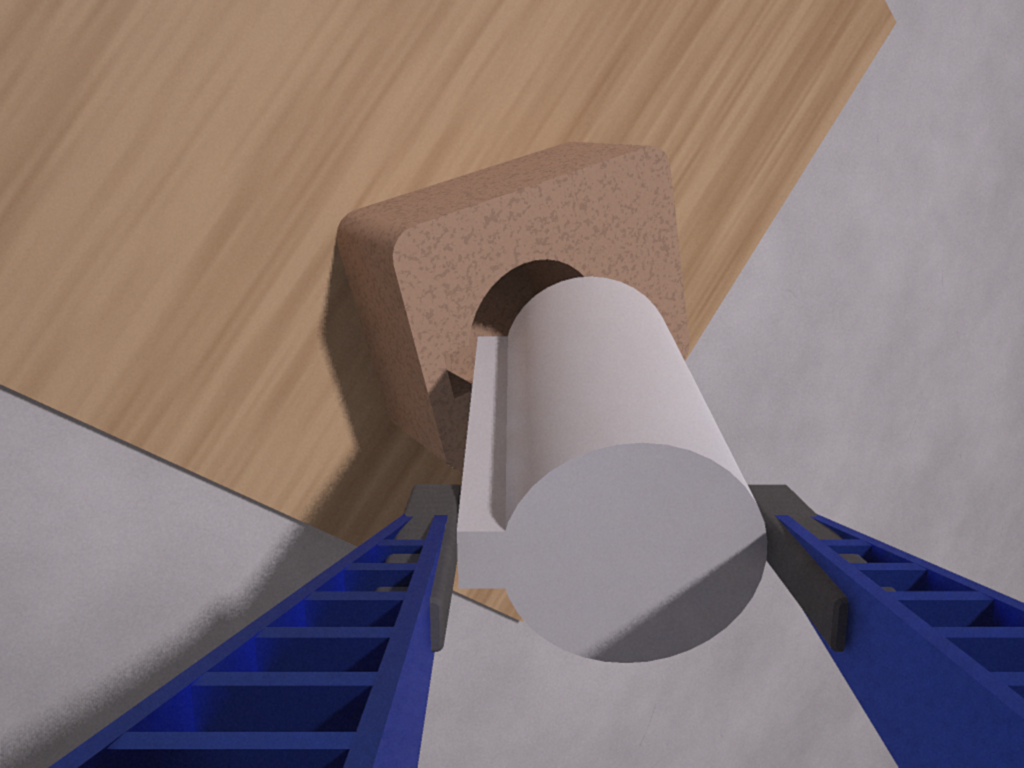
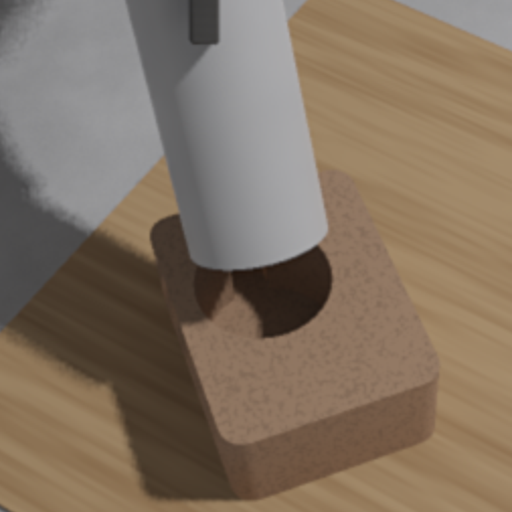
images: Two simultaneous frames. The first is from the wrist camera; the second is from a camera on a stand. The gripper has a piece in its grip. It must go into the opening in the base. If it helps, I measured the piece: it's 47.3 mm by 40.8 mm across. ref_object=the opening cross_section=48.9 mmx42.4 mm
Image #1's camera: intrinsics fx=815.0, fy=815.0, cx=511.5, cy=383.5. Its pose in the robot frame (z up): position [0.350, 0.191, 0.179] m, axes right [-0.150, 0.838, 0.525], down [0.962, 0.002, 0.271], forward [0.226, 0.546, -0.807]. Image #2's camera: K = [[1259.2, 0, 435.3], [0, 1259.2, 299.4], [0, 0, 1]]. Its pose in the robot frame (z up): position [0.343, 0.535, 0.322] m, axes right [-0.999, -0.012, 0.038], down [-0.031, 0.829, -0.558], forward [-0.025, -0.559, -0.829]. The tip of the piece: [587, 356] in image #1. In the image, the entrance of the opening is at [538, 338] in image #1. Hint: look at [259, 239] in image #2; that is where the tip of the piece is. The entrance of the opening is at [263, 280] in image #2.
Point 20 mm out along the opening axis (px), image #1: [582, 356]
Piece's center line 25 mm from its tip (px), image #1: [597, 400]
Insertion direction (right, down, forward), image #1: [-0.52, -0.27, 0.81]
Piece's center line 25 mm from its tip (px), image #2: [240, 159]
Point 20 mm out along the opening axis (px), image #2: [258, 241]
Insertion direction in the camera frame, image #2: [-0.04, 0.56, 0.83]
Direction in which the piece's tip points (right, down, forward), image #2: [0.15, 0.89, 0.43]
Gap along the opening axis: 2.13 cm
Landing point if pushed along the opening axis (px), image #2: [264, 281]
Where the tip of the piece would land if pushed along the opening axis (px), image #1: [539, 337]
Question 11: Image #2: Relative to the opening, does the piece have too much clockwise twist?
Yes.
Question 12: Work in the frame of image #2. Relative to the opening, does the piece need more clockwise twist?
No.
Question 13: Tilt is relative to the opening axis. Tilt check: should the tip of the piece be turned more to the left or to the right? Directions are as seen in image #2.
left
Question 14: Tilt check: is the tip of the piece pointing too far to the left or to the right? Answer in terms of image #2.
right
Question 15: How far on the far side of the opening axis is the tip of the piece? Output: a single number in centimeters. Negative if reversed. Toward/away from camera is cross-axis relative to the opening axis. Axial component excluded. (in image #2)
-0.05
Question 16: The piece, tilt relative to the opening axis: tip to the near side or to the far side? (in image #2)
Near side
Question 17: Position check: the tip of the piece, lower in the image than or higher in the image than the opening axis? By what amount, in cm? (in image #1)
0.05 cm higher
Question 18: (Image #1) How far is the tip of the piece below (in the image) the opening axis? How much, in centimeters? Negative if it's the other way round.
-0.05
